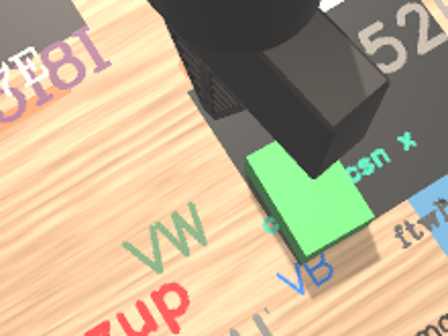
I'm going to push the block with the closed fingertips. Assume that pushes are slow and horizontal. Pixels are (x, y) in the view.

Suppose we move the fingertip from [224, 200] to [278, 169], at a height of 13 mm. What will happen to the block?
It slides, and turns clockwise by about 25° (seen from above).
